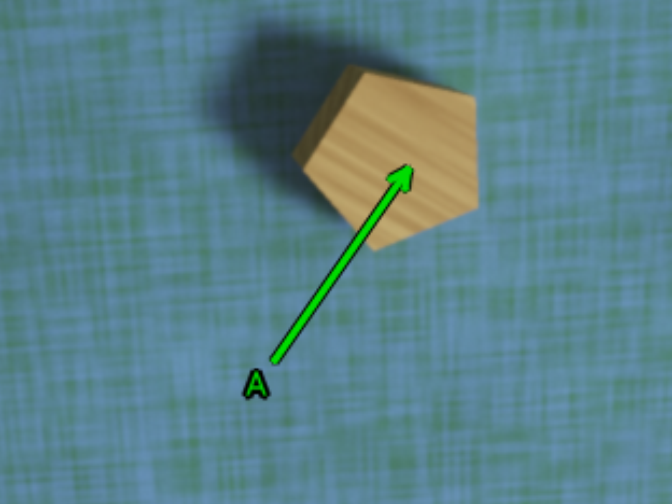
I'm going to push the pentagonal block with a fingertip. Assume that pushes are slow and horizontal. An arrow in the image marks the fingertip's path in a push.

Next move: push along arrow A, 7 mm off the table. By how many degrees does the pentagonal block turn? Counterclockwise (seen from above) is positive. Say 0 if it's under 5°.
37
